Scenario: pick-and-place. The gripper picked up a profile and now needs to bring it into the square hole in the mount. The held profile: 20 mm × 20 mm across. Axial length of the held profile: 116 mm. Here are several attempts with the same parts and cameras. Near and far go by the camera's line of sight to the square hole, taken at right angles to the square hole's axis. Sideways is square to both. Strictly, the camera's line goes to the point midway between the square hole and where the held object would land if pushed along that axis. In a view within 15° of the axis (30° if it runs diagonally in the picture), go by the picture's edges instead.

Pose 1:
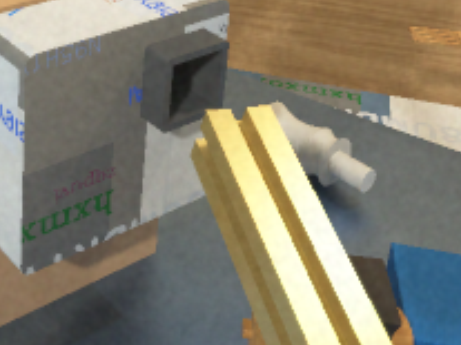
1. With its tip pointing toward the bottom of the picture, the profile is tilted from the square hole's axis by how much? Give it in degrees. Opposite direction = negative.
-27
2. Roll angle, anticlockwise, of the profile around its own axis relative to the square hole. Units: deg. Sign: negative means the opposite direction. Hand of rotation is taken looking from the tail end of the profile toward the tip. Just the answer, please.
1
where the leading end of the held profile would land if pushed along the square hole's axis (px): (187, 102)

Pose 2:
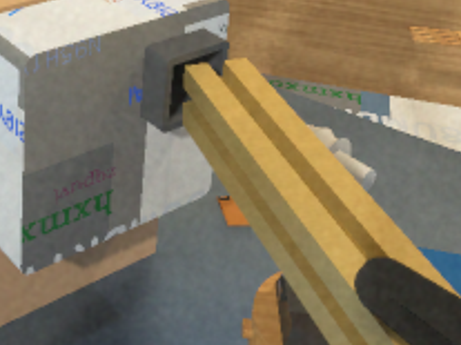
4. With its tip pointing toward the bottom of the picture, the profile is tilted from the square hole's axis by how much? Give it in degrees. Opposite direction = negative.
-13
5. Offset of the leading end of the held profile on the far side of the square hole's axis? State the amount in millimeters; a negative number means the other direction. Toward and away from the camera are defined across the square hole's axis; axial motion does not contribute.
3
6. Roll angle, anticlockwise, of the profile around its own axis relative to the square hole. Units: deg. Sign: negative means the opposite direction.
2
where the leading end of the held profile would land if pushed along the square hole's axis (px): (203, 84)

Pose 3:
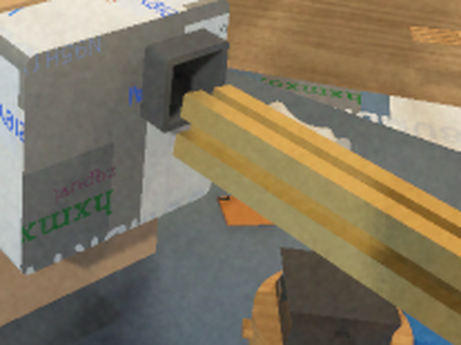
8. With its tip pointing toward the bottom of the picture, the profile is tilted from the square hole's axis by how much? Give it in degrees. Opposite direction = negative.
2
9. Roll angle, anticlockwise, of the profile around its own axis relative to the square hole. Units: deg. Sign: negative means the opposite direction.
-9
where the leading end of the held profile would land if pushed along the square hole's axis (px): (186, 108)
